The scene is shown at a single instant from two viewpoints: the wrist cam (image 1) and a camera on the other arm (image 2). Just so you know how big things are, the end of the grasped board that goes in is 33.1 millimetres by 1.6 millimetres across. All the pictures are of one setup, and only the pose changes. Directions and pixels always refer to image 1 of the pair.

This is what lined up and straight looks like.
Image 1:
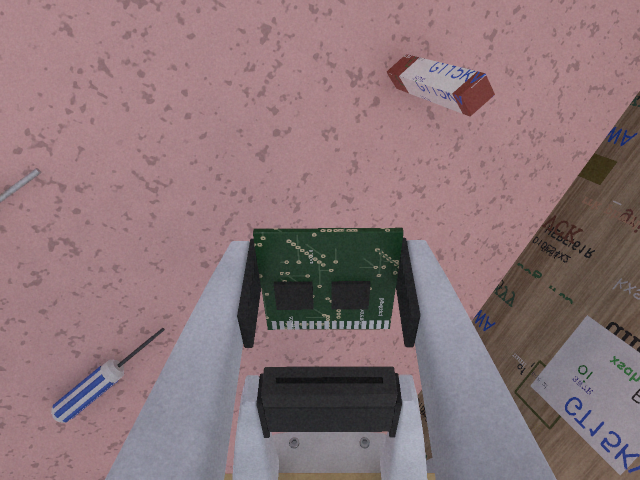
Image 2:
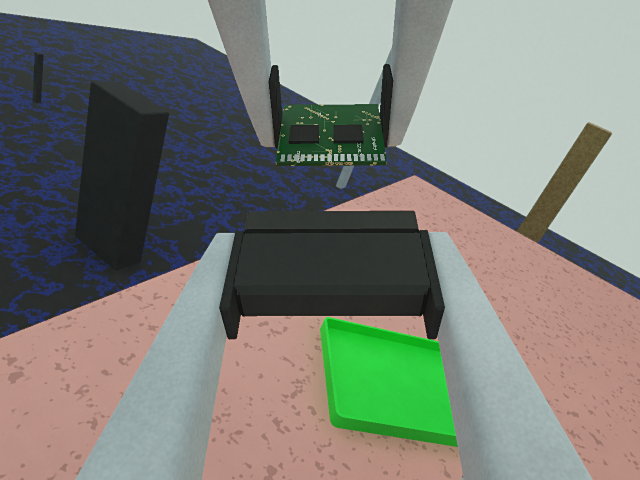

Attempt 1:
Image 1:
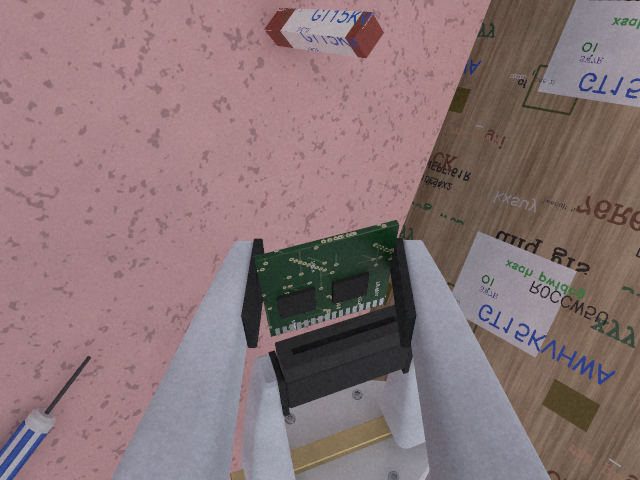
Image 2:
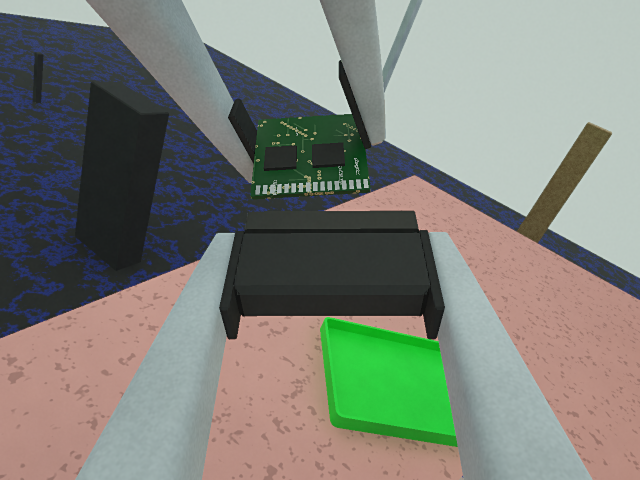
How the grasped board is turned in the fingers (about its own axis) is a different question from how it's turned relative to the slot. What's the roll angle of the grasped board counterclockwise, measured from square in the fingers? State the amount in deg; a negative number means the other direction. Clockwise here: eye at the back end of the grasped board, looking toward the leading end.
17.8

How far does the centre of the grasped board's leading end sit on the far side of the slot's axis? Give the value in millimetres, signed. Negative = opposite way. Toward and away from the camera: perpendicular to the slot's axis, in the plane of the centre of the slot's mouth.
-2.5

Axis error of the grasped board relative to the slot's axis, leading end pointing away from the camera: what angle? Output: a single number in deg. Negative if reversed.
6.0

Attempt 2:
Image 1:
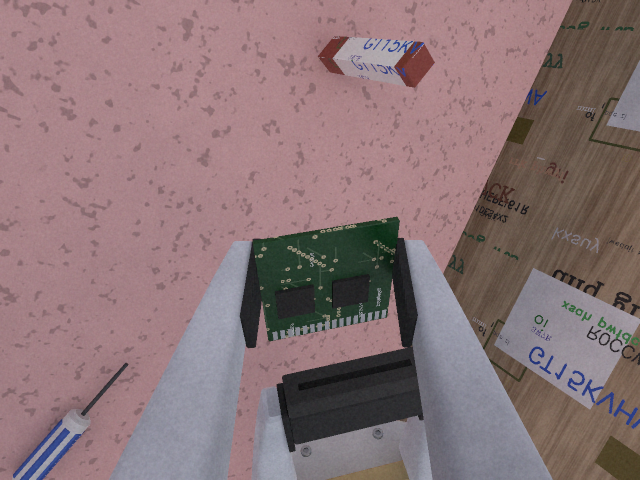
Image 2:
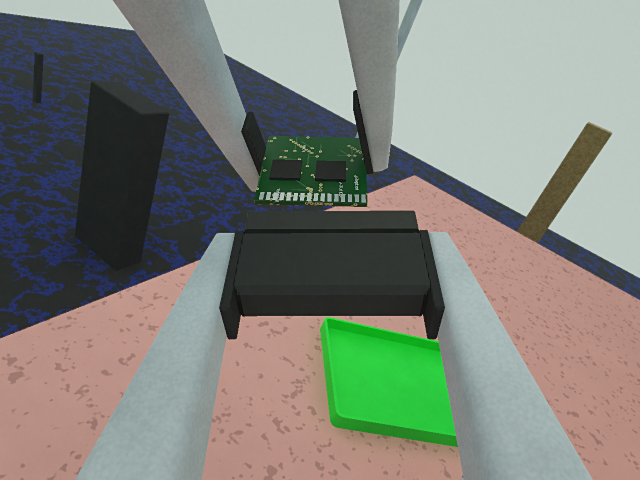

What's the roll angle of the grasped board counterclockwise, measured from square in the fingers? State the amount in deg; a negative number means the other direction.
13.6

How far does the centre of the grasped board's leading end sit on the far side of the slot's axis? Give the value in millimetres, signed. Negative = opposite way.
4.8

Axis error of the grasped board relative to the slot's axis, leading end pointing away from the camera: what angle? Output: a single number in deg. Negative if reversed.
-0.4

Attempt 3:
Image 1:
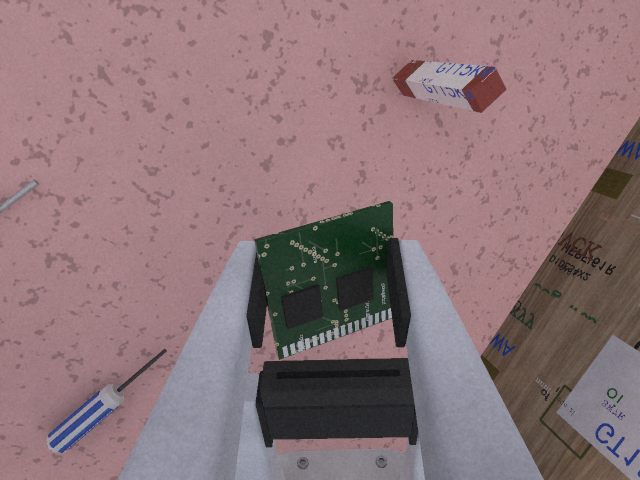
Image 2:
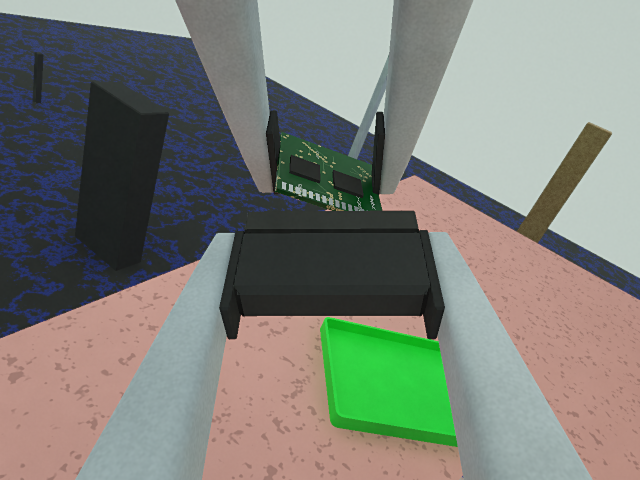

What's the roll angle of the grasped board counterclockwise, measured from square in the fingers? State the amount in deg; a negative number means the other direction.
23.2

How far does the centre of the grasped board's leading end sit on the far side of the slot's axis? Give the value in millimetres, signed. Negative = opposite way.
3.8

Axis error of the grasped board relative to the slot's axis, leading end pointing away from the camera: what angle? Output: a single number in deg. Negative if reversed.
-6.2

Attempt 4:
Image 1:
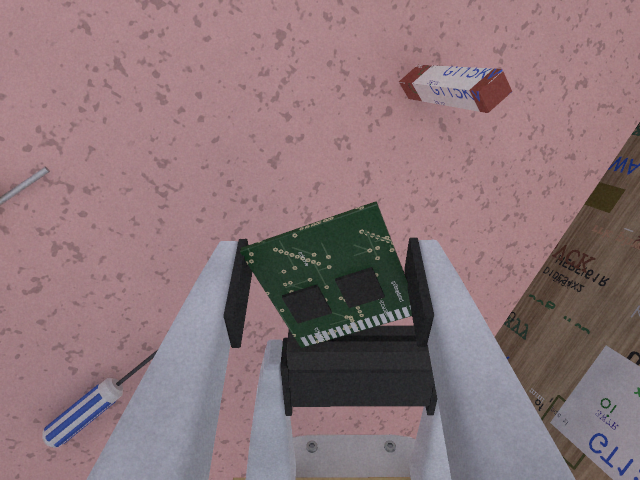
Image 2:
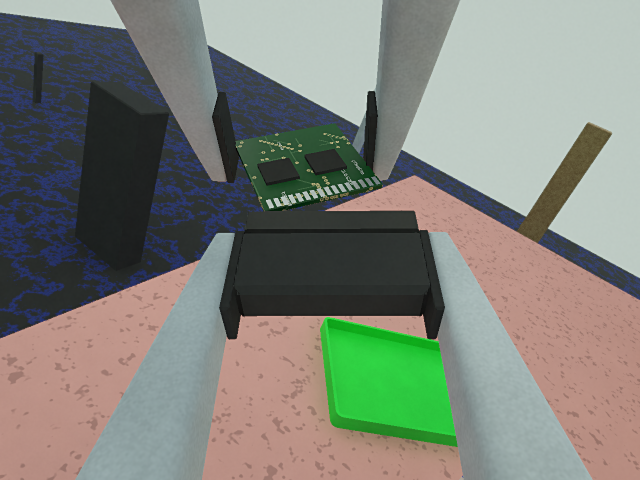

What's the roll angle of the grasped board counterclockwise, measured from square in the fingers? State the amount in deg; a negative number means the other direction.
1.3

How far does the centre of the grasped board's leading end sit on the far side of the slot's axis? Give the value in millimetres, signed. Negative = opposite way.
-3.1
